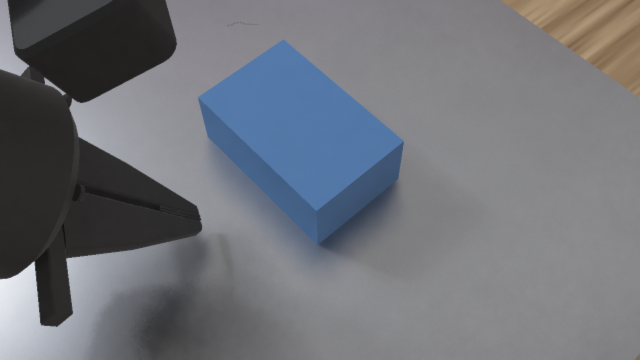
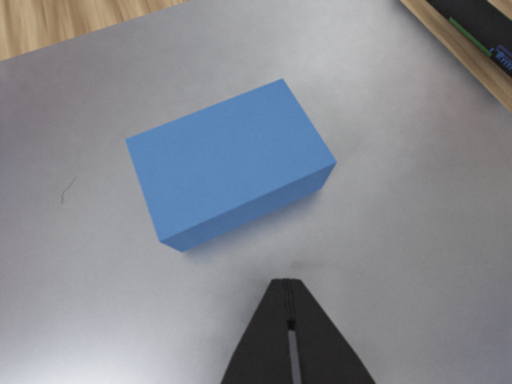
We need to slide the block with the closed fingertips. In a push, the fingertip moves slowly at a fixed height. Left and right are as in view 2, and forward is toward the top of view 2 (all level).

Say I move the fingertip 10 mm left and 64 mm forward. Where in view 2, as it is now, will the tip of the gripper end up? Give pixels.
(258, 135)

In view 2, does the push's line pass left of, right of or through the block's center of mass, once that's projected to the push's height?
Right of it

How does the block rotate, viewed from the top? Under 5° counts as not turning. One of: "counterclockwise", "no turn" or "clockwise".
counterclockwise

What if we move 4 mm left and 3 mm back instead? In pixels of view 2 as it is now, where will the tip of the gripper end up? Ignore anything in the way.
(274, 290)

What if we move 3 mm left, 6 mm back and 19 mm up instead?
(283, 302)
